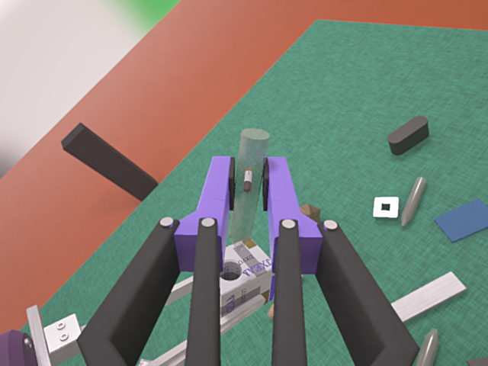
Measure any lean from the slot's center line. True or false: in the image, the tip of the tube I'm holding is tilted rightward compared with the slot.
False
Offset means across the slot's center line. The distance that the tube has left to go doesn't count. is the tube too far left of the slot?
no
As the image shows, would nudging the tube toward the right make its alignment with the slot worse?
Yes
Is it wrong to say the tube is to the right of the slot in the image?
No
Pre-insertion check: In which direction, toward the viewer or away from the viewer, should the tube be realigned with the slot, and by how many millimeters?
Away from the viewer, 1.7 mm
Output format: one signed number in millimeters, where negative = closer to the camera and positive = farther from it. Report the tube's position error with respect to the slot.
-1.7
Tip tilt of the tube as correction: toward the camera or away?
As correction, the tip should be tilted 2° away from the camera.
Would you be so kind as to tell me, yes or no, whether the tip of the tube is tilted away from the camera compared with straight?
No
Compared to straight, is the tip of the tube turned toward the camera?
Yes
